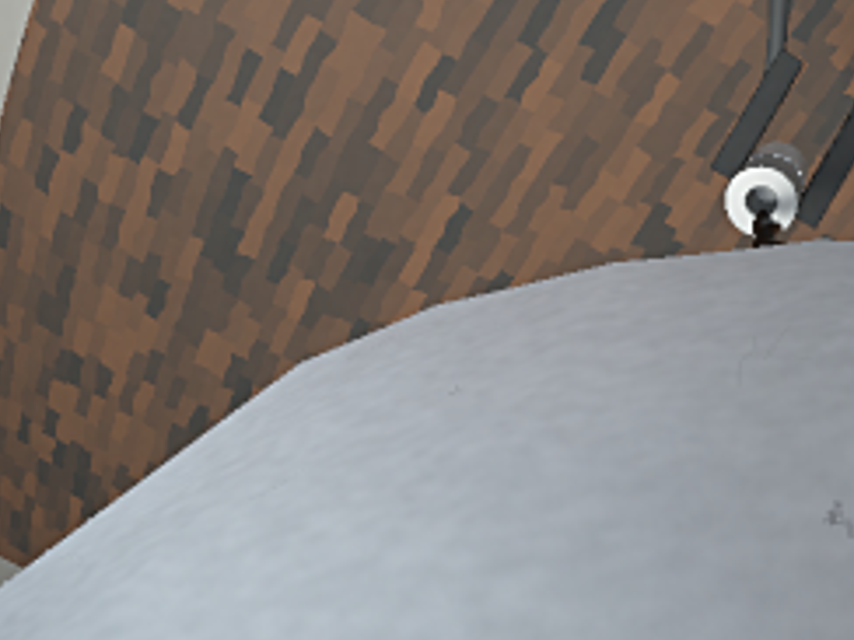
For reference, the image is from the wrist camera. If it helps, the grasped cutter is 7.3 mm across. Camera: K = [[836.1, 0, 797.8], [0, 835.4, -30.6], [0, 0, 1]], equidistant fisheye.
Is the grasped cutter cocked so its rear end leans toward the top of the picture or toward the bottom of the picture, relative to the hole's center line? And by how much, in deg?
0.5° up
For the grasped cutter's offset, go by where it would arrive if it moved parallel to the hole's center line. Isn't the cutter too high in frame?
No
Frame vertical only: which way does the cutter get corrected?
Toward the top
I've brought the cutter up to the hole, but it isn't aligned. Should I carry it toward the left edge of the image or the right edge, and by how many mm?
The left edge, 2.9 mm
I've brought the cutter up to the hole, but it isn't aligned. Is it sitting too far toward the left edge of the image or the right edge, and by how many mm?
The right edge, 2.9 mm
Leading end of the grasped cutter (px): (766,221)
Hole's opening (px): (761,202)
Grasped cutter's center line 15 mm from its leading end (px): (768,236)
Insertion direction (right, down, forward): [0.08, 0.05, 1.00]
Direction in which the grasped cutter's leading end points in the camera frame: [-0.06, 0.06, 1.00]
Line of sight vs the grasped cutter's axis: 13.9°
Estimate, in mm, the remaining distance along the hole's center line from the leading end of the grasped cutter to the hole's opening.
Hard to tell from nearly end-on: probably 0 to 22 mm. A side view would help.
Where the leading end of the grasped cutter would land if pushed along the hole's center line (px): (772,209)
